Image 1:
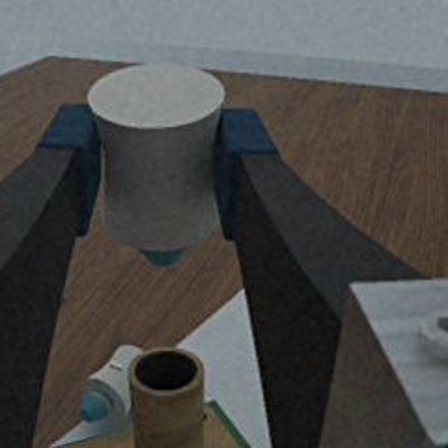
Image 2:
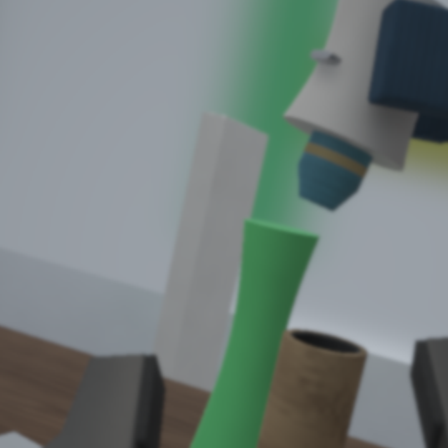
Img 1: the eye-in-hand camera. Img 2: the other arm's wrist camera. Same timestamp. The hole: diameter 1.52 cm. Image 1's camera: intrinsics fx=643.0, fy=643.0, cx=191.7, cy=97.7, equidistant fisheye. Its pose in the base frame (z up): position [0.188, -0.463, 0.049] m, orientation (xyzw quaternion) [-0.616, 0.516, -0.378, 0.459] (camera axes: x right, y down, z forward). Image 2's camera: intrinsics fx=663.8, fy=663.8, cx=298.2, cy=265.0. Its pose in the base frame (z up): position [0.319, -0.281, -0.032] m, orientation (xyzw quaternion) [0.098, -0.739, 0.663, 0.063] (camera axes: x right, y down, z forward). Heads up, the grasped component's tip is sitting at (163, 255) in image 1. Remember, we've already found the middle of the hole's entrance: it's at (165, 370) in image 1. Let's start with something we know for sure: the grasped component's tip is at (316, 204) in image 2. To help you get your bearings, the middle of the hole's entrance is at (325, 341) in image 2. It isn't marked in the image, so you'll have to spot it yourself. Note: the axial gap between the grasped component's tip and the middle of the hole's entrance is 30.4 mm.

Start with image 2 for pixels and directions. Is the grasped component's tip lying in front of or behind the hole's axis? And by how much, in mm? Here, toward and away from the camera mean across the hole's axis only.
1.8 mm in front

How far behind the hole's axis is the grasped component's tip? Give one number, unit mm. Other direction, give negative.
-1.8

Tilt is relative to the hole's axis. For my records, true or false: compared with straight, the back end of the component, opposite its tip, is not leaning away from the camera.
False

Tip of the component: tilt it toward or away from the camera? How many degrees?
Away, 2°

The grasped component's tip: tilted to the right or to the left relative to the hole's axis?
Left

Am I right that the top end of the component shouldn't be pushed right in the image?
Yes

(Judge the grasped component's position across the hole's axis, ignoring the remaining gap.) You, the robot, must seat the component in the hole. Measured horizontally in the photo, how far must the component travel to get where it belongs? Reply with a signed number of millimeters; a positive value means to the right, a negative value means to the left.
+9.3 mm

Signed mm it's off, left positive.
9.3 mm
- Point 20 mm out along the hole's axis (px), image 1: (163, 310)
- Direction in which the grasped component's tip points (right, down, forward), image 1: [0.01, 0.88, 0.47]
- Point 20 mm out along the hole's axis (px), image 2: (345, 258)
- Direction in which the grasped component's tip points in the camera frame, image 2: [-0.41, 0.91, 0.08]
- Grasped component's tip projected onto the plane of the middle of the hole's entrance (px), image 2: (286, 334)
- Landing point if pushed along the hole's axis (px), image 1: (166, 348)

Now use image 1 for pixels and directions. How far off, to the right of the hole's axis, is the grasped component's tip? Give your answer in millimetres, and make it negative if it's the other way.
0.5

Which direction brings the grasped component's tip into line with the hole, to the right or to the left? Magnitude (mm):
0.5 mm left

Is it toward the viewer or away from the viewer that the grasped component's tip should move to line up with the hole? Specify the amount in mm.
9.4 mm toward

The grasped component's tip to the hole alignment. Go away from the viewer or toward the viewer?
Toward
